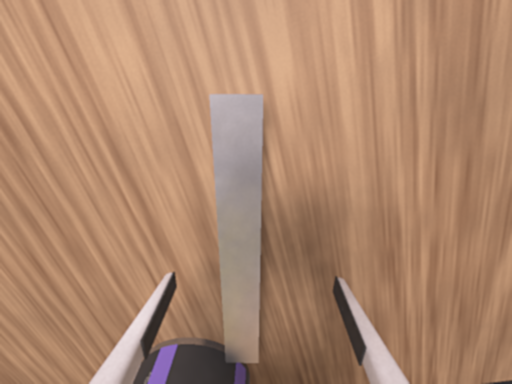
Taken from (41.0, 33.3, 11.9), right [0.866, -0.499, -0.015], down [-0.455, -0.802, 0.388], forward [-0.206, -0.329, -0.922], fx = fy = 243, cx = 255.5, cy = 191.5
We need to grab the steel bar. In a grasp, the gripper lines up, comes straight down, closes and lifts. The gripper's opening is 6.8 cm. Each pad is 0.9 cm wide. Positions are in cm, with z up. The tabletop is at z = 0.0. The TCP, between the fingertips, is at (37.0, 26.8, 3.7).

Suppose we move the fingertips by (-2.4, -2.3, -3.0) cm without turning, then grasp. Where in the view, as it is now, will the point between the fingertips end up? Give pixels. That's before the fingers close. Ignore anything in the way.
(240, 285)

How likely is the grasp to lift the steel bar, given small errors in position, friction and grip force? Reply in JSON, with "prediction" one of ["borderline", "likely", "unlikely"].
{"prediction": "likely"}

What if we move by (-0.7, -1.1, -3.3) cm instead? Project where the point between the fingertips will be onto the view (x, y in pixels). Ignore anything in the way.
(254, 256)

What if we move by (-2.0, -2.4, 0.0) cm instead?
(242, 330)

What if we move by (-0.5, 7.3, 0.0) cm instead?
(133, 141)

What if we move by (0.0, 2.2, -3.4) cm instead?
(235, 206)

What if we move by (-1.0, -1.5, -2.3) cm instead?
(254, 276)

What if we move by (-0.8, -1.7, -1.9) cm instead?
(259, 283)
